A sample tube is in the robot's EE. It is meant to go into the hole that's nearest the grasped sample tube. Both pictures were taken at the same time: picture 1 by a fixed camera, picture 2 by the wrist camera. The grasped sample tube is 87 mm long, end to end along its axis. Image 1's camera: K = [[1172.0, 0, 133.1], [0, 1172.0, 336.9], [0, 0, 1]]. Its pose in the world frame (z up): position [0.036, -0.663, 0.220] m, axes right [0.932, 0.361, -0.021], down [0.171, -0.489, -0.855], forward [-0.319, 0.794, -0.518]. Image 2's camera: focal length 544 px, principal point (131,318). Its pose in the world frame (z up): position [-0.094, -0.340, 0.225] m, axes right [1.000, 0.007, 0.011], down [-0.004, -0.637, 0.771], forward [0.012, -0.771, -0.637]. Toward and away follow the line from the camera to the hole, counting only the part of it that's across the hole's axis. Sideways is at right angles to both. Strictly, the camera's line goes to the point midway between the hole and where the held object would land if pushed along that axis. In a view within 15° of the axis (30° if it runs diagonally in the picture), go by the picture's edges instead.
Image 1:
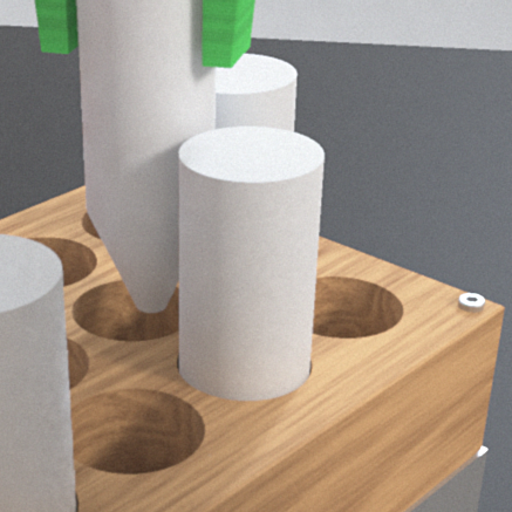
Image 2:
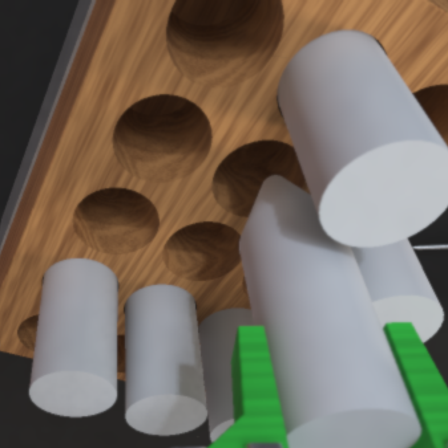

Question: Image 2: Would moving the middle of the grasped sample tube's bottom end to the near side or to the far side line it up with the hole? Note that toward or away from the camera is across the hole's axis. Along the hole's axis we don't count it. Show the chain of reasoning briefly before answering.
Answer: Image 2: tip at (273,184), hole at (258,181)
Image 1: tip at (151,305), hole at (133,308)
Let g be the gap along the axis, d the offset away from image 2's camera, and s the offset to the right in image 2
s ≈ 4.0 mm
In image 2 it looks 2.4 mm out along the axis: 0.62 g + 0.78 d - 0.01 s = 2.4
In image 1 it looks 0.8 mm out along the axis: 0.87 g - 0.5 d + 0.01 s = 0.8
Solving: g = 1.8 mm, d = 1.7 mm
Answer: near side
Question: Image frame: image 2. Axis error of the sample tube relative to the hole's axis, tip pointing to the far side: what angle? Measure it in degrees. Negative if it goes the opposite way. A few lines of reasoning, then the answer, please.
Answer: If it were straight, the sample tube would be seen about 39° from end-on
It's seen about 39° from end-on
Its tail end leans 39 - 39 = 0°
Answer: 0
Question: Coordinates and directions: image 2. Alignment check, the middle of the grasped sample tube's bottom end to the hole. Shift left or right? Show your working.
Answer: Tip at (273,184), hole at (258,181)
Gap along the axis ≈ 1.8 mm
Pushed straight in, it lands at (272,181)
Its miss has a component of 13.5 px right
Scale that way ≈ 3.36 px/mm
Offset = 13.5 / 3.36 = 4.0 mm
Answer: left
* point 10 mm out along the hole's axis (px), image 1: (133,270)
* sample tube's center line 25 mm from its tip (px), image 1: (150,206)
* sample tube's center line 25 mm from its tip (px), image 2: (289,239)
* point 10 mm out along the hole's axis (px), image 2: (264,201)
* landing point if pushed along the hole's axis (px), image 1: (151,312)
